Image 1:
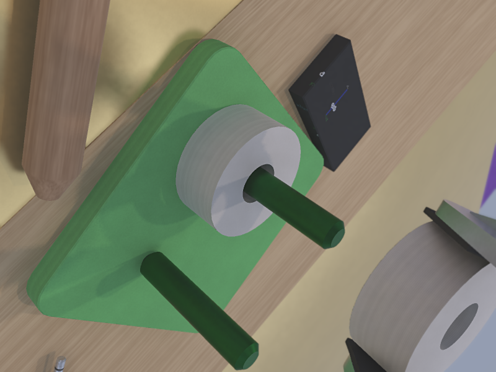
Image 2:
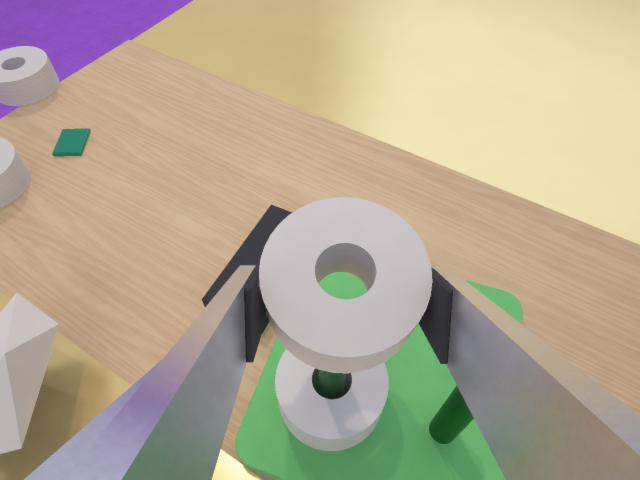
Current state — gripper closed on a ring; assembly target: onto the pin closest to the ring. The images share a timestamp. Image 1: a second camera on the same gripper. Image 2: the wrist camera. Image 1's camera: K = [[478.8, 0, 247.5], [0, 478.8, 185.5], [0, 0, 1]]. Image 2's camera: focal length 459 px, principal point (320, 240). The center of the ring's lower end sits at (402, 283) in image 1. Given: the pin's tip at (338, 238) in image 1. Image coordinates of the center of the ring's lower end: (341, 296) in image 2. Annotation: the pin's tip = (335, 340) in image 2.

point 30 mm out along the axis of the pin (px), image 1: (416, 292)
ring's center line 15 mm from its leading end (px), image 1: (442, 314)
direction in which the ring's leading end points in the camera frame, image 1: [-0.59, -0.47, 0.66]
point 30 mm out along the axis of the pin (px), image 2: (338, 298)
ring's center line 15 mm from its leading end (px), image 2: (344, 278)
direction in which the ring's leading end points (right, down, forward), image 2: [-0.01, 0.46, 0.89]
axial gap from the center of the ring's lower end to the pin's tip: 24.4 mm
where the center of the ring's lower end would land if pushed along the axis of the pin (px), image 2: (338, 330)
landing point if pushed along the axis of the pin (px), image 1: (341, 241)

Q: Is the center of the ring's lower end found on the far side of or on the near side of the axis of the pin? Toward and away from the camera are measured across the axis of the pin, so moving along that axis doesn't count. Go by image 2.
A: far side

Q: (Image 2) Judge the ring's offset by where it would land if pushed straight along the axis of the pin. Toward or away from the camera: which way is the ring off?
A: Away from the camera

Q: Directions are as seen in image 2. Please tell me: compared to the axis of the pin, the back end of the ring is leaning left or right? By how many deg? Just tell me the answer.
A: right, 1°

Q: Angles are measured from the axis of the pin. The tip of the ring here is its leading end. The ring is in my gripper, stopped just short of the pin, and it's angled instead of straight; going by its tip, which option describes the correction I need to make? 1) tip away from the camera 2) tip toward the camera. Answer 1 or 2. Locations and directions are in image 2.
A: 2

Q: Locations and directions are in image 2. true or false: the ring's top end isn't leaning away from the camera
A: true

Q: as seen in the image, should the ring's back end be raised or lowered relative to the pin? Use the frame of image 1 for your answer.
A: it should be raised.

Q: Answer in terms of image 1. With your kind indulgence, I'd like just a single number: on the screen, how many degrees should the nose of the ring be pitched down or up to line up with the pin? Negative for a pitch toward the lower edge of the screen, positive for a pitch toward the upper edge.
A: -3°
